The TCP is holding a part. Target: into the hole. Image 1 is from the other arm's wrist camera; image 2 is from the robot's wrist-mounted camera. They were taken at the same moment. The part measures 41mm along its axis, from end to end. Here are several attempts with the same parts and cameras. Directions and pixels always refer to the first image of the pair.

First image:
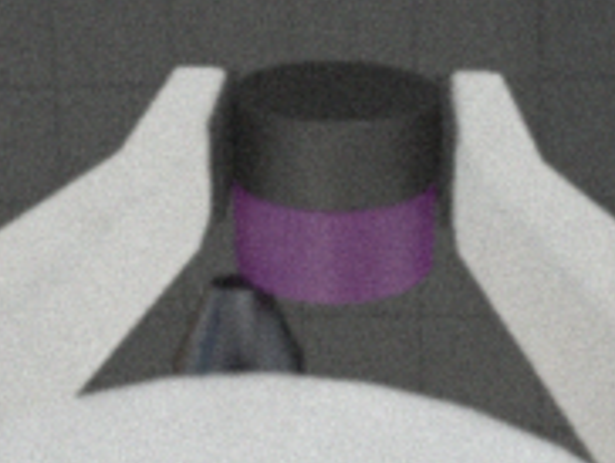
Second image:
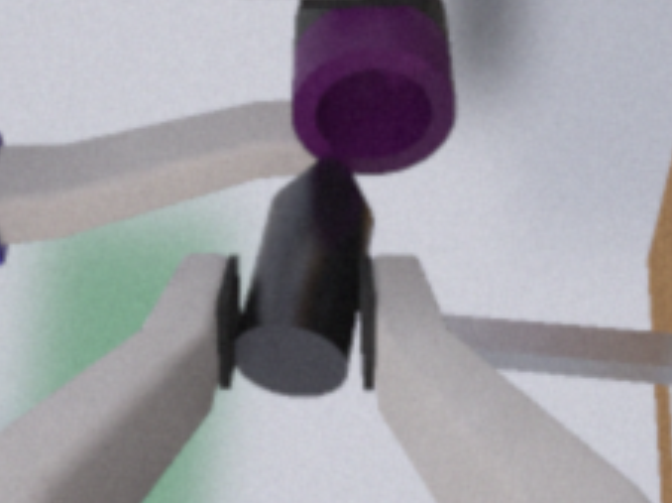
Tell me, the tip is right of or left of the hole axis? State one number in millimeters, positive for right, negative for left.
-12.8

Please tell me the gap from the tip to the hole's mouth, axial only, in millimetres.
0.7 mm

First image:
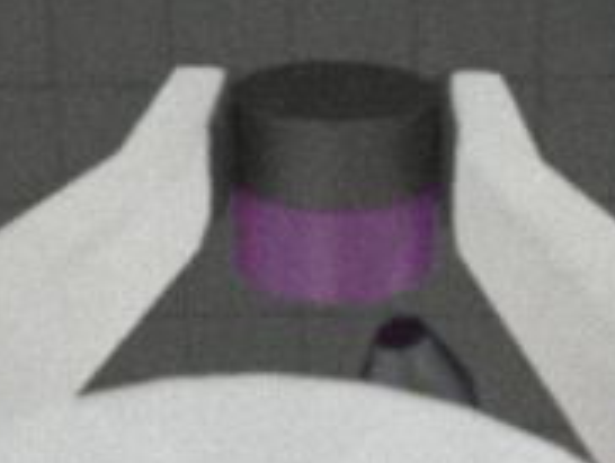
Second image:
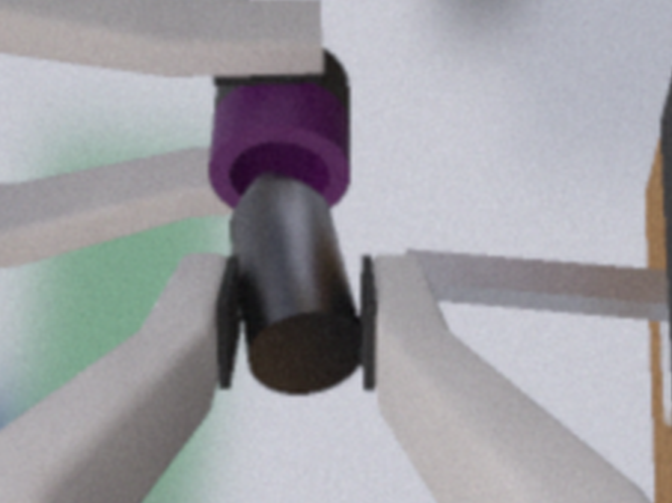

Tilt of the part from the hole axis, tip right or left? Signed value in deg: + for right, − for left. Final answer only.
-11

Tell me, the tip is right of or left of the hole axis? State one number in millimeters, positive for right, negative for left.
9.5

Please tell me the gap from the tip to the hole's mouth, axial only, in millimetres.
11.3 mm
